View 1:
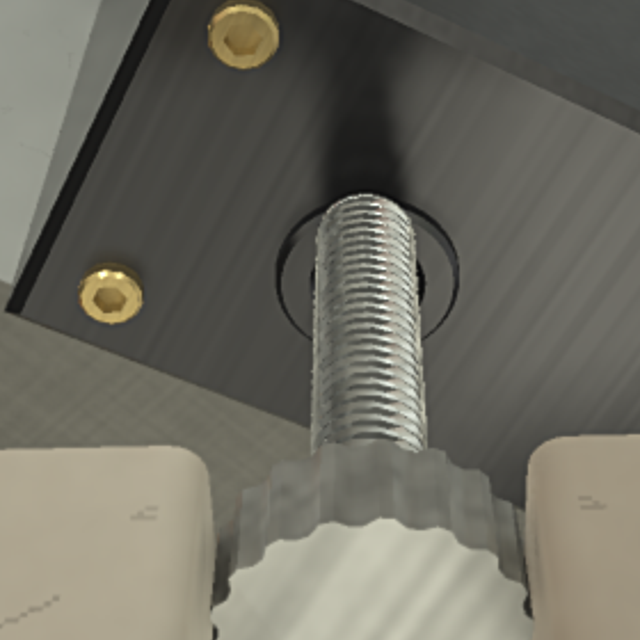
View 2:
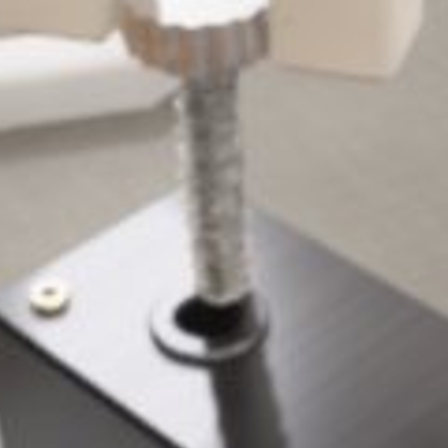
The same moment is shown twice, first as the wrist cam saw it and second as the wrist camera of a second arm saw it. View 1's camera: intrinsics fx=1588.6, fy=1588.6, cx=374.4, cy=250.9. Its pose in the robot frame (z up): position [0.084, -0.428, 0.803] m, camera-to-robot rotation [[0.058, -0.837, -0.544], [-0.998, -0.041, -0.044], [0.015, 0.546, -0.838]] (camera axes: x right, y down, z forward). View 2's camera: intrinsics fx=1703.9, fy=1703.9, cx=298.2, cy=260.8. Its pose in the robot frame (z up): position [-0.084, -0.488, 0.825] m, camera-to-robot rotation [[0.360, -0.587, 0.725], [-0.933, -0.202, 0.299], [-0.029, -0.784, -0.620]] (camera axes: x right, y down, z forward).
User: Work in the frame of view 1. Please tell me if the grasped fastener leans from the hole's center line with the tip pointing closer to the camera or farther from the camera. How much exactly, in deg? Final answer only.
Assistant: 0 deg
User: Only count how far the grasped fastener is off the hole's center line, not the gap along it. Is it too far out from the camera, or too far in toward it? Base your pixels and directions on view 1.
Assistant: Too far in toward the camera, 4.2 mm.
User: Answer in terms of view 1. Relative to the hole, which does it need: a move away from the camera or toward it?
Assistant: away
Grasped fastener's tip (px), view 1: (365, 233)
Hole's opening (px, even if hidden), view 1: (367, 285)
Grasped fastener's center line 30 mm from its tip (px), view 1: (371, 587)
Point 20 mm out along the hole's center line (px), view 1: (371, 500)
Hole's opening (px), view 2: (208, 315)
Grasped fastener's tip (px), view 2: (221, 284)
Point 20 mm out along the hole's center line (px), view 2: (194, 142)
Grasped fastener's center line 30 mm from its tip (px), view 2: (201, 15)
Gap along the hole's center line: 0.5 mm
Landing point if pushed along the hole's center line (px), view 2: (221, 287)
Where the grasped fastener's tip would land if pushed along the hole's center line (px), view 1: (365, 228)
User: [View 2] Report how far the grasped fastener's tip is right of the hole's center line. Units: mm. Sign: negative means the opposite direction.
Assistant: 1.5
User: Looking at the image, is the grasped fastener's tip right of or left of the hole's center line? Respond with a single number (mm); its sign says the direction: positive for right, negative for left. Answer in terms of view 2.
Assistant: 1.5
